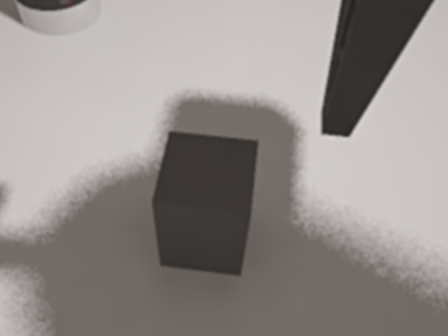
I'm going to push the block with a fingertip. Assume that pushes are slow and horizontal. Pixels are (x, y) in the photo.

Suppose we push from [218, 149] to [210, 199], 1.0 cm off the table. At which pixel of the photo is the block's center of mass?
[206, 206]

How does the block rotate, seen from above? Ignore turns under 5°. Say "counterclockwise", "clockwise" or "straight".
straight
